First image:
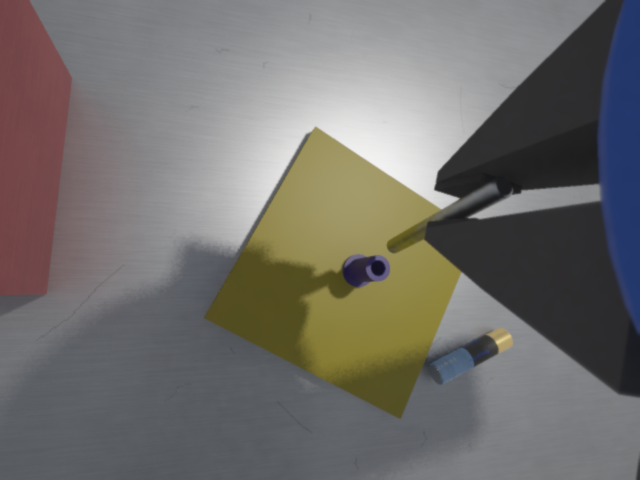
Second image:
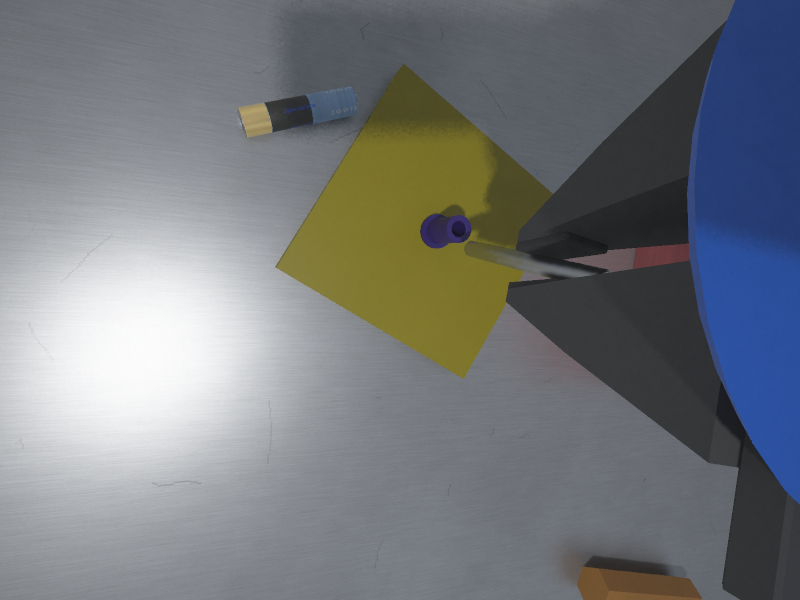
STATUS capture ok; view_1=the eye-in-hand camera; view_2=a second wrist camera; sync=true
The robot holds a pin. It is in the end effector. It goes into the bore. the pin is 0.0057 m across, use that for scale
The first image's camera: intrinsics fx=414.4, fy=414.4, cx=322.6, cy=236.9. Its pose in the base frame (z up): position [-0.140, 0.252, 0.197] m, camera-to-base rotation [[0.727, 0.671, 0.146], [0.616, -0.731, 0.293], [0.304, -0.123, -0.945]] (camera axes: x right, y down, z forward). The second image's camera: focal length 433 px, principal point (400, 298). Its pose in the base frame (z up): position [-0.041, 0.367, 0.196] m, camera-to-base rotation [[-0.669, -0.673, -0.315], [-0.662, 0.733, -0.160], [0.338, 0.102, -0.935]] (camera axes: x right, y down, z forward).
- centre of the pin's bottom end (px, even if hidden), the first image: (392, 246)
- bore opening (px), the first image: (378, 268)
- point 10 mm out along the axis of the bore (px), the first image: (389, 266)
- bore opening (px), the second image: (459, 229)
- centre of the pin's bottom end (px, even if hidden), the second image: (470, 248)
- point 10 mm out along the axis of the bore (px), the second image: (472, 227)
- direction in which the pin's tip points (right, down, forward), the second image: [-0.36, -0.23, 0.91]
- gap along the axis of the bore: 11.4 mm
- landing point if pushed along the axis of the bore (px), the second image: (455, 248)
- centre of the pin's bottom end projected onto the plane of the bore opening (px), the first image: (379, 249)
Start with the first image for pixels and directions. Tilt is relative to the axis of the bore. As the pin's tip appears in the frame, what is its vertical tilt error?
Tip tilted down
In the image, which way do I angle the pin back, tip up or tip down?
Tip up
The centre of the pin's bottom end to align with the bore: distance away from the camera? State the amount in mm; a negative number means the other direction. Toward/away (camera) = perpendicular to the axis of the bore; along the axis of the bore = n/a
-2.2
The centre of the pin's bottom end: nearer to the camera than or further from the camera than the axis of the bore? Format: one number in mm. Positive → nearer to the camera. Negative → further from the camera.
-2.2
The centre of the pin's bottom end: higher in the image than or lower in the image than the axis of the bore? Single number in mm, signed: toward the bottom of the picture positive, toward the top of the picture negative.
-7.3
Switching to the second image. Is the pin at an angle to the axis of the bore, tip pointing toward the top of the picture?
yes
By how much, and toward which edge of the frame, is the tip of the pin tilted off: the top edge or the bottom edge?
7.5° toward the top edge
